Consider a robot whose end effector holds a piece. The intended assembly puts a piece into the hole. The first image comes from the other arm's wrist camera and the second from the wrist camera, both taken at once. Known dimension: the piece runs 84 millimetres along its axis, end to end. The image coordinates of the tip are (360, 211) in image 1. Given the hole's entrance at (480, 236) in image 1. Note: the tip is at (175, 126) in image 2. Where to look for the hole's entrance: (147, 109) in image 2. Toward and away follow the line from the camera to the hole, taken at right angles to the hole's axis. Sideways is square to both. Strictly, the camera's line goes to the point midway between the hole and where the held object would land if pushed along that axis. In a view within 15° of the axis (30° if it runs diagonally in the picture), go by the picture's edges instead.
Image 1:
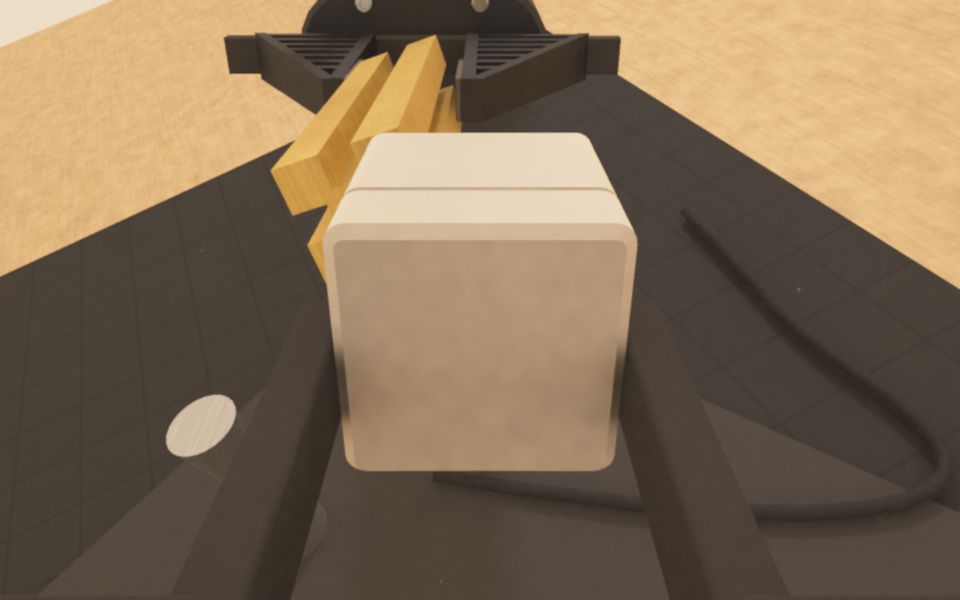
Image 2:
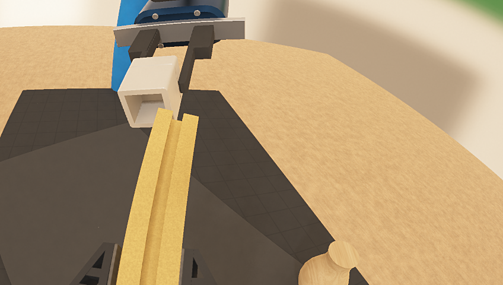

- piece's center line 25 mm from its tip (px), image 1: (382, 159)
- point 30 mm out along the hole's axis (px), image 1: (480, 168)
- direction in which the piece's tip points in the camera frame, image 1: [-0.01, 0.48, -0.88]
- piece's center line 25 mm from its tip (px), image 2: (167, 166)
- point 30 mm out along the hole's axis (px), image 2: (133, 152)
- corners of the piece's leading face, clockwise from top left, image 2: (158, 107), (198, 116), (191, 143), (154, 135)
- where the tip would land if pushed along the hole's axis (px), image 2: (179, 109)
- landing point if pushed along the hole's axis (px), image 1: (347, 243)

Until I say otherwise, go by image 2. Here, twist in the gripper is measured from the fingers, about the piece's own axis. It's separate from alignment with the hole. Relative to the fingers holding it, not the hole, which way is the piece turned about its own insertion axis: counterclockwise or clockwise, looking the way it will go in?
Clockwise

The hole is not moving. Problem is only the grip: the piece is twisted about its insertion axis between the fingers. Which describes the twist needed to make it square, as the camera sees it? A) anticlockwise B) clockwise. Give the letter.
A

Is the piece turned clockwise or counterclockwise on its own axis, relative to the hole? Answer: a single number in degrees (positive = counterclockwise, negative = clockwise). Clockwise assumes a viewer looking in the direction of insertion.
-19

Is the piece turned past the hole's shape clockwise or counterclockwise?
clockwise

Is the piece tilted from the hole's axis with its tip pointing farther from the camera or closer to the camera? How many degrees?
0 deg

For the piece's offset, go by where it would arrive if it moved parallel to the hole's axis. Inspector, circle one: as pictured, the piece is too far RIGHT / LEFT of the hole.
Right

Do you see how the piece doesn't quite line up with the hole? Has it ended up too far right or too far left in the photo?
It's ended up too far right.

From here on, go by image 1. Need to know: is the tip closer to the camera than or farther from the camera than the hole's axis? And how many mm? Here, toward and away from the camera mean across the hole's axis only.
5.1 mm farther

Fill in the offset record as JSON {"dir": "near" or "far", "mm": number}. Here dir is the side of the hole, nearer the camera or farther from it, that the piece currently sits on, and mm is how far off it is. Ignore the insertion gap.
{"dir": "far", "mm": 5.1}
